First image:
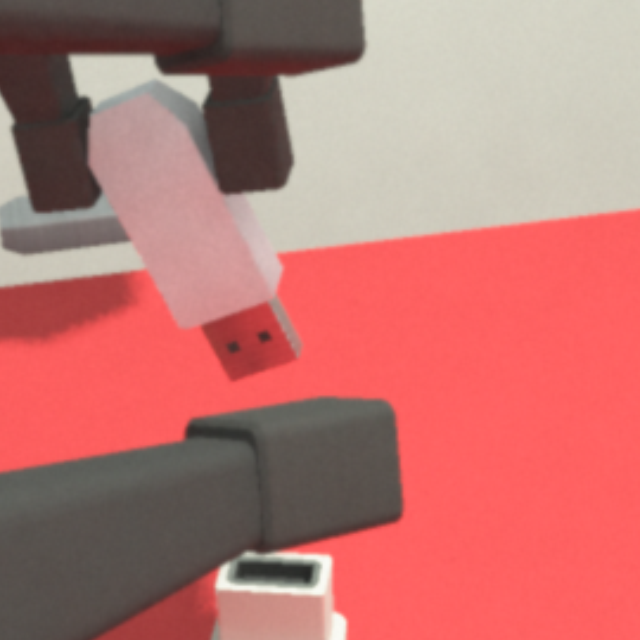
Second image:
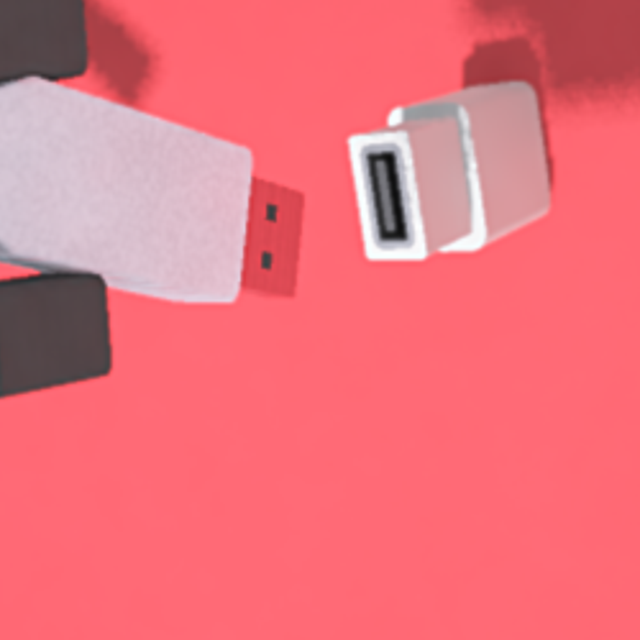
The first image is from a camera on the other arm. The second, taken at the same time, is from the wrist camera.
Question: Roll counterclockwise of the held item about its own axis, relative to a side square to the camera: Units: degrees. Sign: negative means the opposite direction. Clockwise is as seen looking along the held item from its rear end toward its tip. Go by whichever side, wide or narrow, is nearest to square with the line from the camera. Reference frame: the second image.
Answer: 12.7
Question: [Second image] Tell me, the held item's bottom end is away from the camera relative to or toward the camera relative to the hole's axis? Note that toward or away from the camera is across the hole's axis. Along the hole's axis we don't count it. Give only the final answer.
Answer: toward
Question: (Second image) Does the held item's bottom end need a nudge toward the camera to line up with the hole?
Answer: no
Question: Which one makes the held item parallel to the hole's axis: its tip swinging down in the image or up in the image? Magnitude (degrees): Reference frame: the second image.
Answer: up, 22.7°
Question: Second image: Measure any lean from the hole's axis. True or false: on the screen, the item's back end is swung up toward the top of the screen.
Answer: True
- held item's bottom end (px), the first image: [267, 364]
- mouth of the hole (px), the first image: [274, 572]
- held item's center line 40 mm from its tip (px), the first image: [148, 142]
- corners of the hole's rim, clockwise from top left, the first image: [238, 560], [315, 564], [311, 584], [232, 579]
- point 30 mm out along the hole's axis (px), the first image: [265, 410]
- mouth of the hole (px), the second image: [387, 196]
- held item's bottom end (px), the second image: [286, 245]
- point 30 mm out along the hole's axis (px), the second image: [249, 248]
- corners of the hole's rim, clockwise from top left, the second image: [365, 153], [395, 150], [409, 241], [379, 242]
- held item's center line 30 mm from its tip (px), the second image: [89, 192]
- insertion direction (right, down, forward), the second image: [0.75, -0.18, 0.64]
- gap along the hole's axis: 33.0 mm
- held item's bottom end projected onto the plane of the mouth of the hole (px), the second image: [437, 187]
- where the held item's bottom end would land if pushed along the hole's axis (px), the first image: [276, 539]
